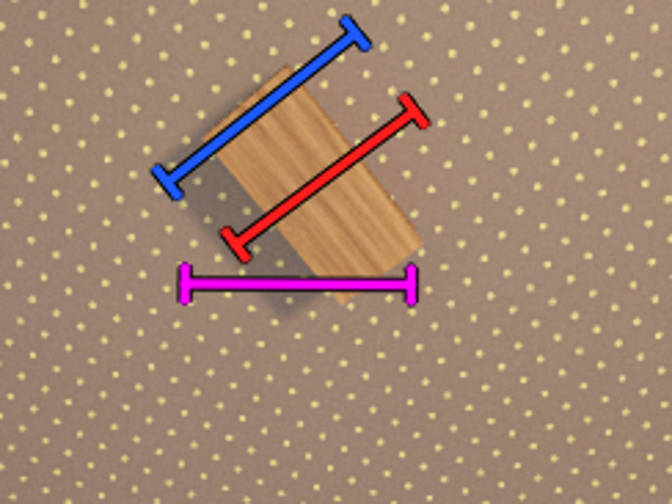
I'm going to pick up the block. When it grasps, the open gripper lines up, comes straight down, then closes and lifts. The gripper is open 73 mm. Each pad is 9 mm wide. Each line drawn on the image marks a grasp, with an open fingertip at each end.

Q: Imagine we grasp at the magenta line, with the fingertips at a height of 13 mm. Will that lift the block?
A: No
